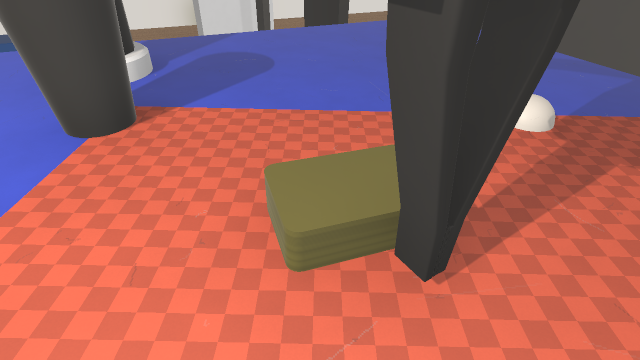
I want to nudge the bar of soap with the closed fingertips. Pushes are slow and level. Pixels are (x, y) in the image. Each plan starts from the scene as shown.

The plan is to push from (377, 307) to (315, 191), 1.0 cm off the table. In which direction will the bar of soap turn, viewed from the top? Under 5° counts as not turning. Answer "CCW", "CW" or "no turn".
CW

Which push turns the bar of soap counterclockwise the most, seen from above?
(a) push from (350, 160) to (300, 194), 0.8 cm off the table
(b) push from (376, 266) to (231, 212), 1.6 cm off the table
(a)

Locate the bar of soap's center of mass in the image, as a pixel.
(353, 199)

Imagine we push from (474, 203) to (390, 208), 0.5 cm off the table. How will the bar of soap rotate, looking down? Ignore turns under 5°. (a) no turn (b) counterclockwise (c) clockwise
a

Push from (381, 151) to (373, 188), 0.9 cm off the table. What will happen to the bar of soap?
It slides, and turns clockwise by about 20° (seen from above).

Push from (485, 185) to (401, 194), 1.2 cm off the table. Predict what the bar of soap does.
It slides along with almost no turn.
